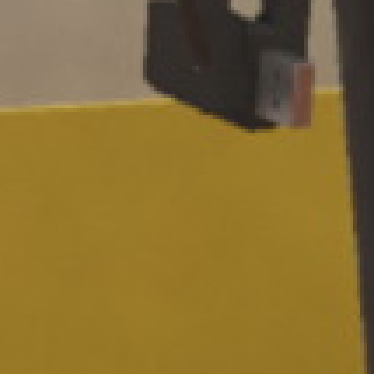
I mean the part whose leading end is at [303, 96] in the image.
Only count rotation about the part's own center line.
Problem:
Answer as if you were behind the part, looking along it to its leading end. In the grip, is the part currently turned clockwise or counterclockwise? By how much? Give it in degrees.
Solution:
0°
